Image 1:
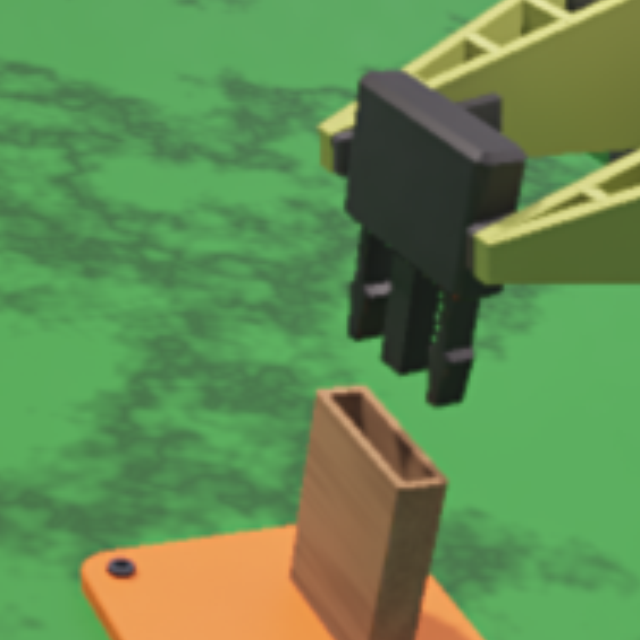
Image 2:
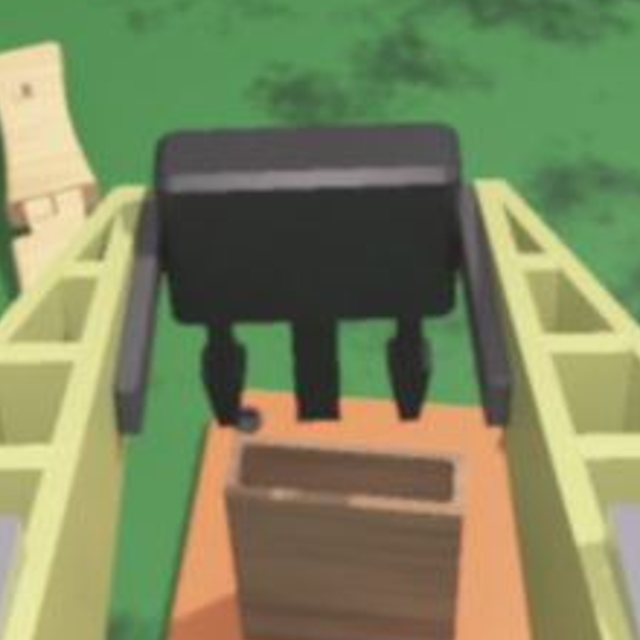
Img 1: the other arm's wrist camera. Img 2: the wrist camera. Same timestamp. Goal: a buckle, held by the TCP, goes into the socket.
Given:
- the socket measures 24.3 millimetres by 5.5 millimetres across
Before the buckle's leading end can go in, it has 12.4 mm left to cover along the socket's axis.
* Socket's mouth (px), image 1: (381, 434)
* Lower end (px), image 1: (404, 367)
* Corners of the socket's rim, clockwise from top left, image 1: (327, 393), (360, 390), (438, 478), (403, 482)
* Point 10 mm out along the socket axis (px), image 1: (392, 373)
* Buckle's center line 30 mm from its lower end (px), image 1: (434, 162)
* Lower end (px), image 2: (318, 405)
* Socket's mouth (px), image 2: (345, 472)
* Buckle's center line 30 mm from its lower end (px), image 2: (309, 203)
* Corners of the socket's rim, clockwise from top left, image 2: (242, 442), (455, 459), (453, 504), (234, 485)
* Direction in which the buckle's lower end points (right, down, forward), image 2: [0.03, 0.81, 0.59]
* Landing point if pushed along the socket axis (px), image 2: (321, 471)
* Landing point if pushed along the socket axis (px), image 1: (390, 444)
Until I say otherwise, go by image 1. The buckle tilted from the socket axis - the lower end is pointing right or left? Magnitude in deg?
Right, 1.8°
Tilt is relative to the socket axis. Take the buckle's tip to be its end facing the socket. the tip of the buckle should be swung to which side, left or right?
left
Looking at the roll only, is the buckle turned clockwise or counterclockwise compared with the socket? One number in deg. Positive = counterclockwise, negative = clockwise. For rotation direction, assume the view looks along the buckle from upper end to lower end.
7.5
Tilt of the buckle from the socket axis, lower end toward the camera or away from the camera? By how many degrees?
Away, 1.3°
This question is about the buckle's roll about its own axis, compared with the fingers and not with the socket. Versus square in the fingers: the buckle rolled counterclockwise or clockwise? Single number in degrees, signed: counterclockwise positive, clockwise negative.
0.1
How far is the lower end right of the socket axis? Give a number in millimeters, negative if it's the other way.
1.5
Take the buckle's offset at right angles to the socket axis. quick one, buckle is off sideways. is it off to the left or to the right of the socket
to the right
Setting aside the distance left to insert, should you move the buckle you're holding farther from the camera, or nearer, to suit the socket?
Farther
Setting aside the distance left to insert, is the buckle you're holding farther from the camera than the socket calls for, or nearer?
Nearer
